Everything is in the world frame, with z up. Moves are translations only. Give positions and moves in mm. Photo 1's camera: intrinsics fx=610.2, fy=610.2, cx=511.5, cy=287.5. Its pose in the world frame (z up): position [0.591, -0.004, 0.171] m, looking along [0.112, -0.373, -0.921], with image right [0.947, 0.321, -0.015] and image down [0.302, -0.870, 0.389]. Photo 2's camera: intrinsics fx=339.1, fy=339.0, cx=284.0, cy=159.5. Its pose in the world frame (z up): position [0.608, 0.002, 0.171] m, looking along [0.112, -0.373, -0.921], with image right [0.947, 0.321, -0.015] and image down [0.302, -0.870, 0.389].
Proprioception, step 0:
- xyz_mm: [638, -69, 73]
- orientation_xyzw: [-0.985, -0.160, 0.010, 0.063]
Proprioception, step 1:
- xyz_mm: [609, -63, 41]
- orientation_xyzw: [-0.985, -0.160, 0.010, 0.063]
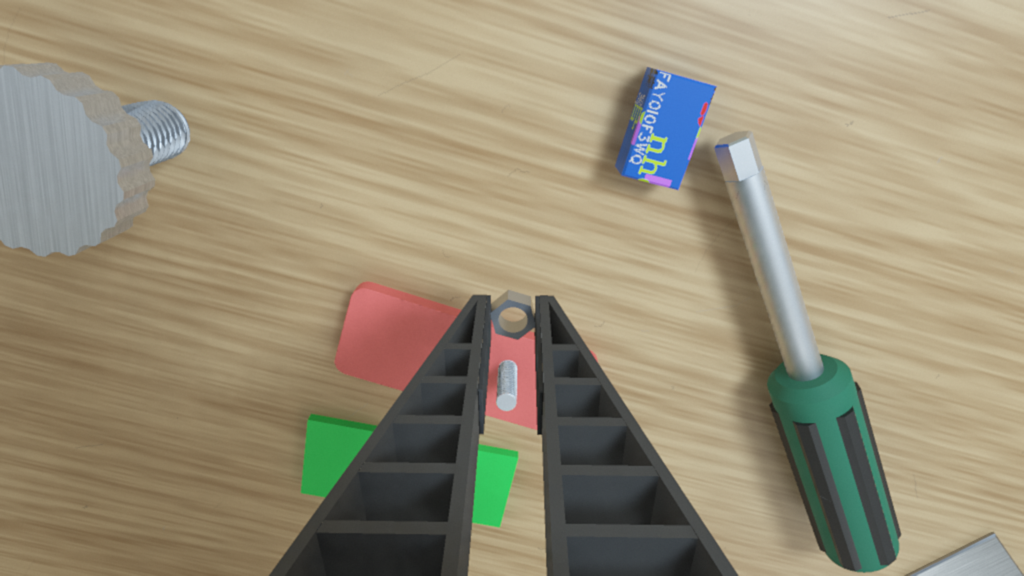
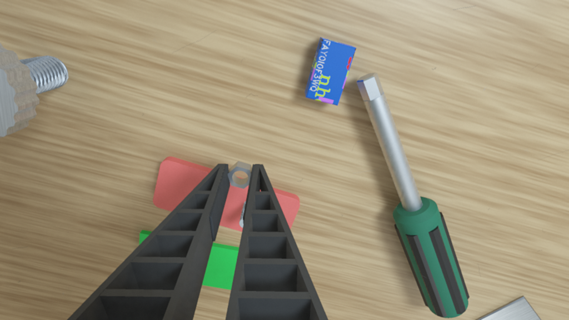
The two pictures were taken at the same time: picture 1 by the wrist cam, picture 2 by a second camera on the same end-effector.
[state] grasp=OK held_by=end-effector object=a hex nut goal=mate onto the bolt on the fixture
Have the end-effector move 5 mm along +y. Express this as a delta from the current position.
[0, 5, 0]
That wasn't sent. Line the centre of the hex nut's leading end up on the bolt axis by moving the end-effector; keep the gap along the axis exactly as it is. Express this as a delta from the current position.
[9, -35, 0]
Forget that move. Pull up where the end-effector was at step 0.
[638, -69, 73]
